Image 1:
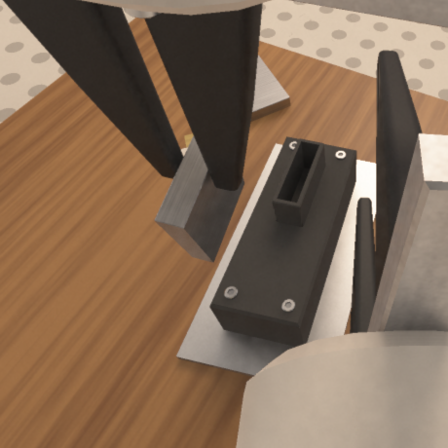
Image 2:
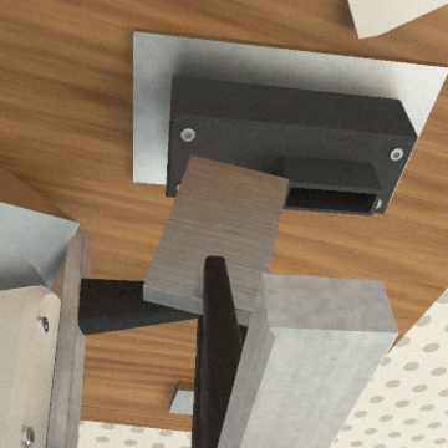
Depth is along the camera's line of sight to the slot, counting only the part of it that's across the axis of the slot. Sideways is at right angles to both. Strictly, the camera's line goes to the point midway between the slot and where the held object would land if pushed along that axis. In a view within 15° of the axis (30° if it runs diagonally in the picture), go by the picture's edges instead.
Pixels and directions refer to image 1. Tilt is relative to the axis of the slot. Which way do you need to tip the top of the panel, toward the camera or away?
away
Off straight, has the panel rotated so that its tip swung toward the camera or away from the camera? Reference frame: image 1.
Away from the camera
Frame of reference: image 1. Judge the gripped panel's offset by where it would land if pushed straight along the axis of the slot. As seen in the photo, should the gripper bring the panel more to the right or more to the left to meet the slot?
It should bring it more to the right.
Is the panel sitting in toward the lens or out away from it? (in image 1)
in
